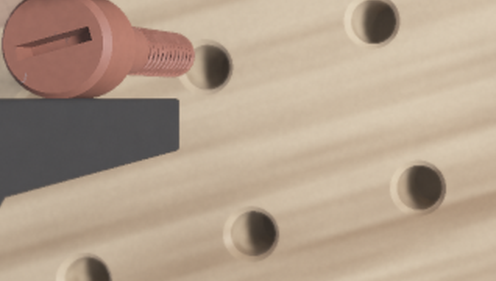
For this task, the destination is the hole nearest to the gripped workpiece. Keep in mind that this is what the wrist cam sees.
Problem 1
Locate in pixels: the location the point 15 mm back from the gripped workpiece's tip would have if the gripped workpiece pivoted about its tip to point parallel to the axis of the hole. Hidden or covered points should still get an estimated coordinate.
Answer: [104, 48]

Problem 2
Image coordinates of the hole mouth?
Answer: [204, 67]

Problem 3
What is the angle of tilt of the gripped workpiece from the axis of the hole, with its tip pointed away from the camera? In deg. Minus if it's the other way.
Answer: 0

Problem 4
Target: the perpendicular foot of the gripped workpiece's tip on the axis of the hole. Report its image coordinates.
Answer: [129, 61]

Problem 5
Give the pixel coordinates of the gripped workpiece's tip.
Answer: [173, 54]

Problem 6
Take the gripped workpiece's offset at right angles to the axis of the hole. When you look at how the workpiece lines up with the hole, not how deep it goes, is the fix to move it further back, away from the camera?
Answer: Yes

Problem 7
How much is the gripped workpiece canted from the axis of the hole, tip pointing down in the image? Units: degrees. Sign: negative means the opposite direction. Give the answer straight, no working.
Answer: 0

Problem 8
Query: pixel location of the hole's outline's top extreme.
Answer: [206, 44]

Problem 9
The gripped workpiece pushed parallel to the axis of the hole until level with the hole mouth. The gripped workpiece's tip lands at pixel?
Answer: [242, 61]

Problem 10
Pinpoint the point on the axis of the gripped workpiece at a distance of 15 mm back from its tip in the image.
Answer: [105, 48]
